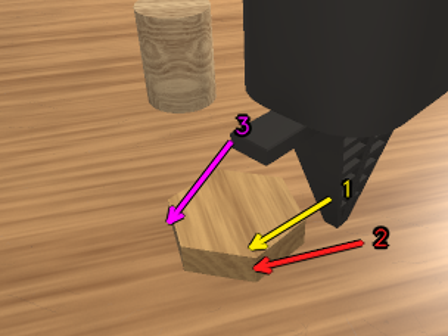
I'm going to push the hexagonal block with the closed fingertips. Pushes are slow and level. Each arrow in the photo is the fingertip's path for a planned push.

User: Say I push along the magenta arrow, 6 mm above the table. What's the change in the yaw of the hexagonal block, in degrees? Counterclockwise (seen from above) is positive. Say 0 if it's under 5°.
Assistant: 15
